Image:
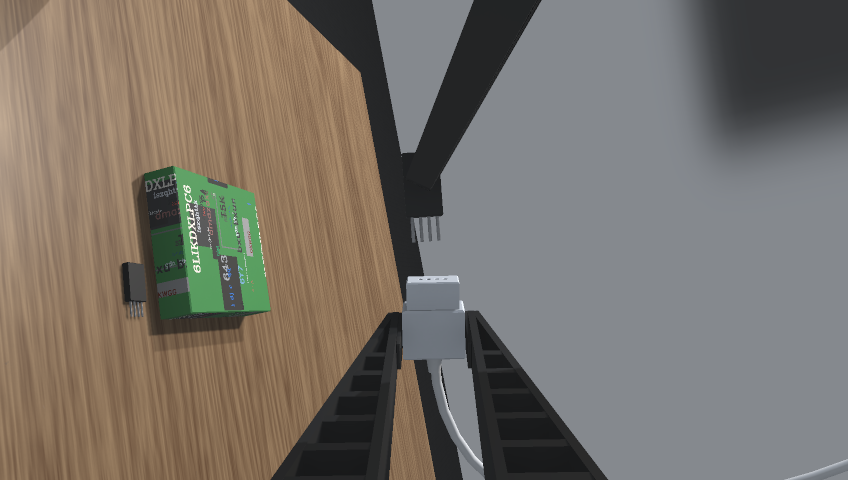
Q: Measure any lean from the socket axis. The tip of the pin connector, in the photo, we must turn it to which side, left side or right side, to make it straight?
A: left
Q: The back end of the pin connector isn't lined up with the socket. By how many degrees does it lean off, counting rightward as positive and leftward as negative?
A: -2.9°
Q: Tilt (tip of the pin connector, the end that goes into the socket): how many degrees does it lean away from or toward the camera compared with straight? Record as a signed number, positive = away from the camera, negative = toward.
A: -14.6°
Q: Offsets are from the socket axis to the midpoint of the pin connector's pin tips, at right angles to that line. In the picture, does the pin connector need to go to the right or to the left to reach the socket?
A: It needs to go to the right.
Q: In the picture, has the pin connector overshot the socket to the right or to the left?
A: It has overshot to the left.
